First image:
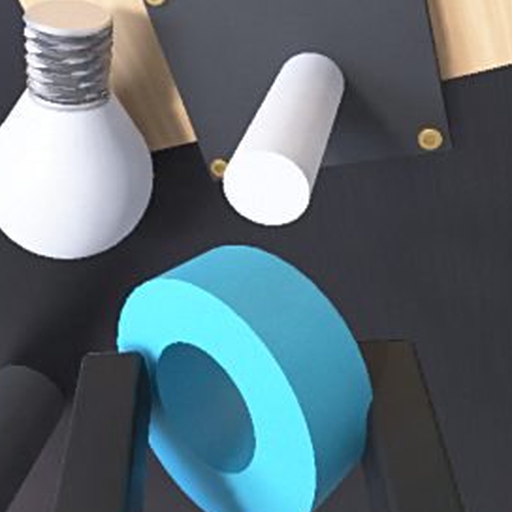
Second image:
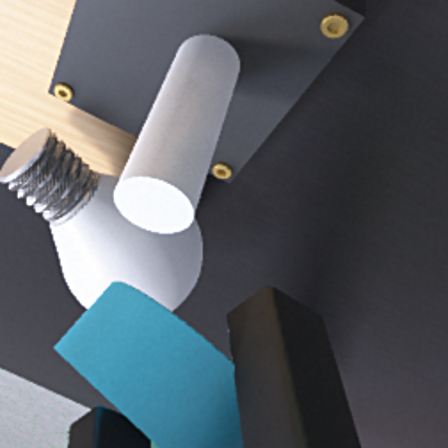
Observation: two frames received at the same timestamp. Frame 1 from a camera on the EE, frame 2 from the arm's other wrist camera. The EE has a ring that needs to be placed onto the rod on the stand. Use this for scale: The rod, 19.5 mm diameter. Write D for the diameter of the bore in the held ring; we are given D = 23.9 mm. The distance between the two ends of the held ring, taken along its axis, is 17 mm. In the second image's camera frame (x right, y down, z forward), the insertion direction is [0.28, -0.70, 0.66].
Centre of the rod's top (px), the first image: [265, 188]
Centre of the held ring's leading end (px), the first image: [265, 360]
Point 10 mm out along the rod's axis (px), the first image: [254, 215]
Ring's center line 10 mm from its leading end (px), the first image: [229, 386]
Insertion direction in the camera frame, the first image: [0.30, -0.49, 0.82]
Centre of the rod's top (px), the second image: [153, 206]
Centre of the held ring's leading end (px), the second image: [199, 359]
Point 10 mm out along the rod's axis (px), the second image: [140, 239]
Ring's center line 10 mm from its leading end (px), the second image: [167, 401]
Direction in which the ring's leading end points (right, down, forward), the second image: [0.64, -0.69, 0.34]
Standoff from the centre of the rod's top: 30.8 mm
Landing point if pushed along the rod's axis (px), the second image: [229, 238]
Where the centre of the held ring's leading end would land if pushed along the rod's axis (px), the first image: [296, 257]
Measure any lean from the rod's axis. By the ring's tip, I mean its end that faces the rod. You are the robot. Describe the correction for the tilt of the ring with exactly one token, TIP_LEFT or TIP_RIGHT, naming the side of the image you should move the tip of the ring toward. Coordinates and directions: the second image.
TIP_LEFT
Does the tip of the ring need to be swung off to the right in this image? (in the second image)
No.
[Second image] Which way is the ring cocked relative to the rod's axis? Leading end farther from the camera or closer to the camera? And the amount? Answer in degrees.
18 degrees closer
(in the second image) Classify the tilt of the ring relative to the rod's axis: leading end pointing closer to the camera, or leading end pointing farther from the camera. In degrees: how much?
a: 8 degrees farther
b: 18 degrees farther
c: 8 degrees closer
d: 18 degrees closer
d
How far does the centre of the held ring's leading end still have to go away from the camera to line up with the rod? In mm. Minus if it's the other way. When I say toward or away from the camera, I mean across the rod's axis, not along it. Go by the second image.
-2.7
